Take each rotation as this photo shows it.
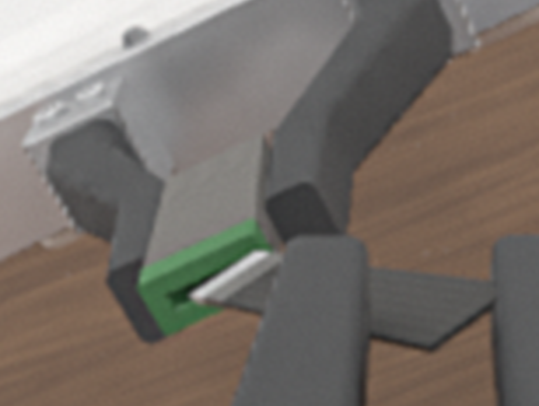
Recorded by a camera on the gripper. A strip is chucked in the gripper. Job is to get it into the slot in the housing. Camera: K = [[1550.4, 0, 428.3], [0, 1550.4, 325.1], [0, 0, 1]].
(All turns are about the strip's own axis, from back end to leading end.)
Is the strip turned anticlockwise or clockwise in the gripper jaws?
Anticlockwise

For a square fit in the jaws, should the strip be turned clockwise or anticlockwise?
Clockwise
